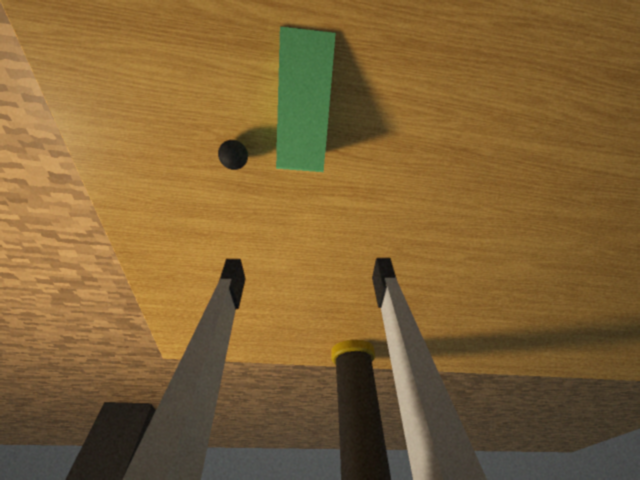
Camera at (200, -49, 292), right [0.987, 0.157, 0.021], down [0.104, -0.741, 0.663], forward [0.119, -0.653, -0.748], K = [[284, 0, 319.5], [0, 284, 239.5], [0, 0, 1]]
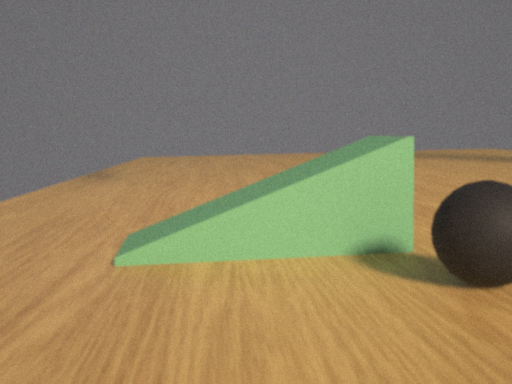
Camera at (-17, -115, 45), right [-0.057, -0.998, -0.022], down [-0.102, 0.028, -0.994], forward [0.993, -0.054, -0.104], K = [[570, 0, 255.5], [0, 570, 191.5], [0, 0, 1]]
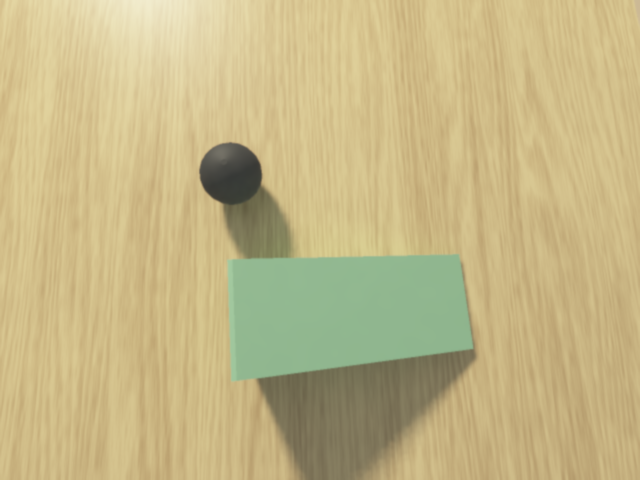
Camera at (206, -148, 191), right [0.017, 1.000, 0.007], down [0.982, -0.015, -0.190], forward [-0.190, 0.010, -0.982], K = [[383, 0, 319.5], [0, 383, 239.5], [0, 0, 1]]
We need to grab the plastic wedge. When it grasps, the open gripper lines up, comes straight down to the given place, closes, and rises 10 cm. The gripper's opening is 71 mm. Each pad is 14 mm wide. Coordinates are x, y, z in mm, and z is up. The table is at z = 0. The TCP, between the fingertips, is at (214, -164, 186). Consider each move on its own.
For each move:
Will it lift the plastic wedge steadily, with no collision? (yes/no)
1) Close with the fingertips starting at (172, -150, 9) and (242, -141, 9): yes
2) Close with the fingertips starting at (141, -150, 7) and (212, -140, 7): no
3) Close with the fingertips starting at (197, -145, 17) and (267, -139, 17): no
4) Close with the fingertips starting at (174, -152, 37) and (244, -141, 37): no
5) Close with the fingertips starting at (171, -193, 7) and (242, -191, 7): no
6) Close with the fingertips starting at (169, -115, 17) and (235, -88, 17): no
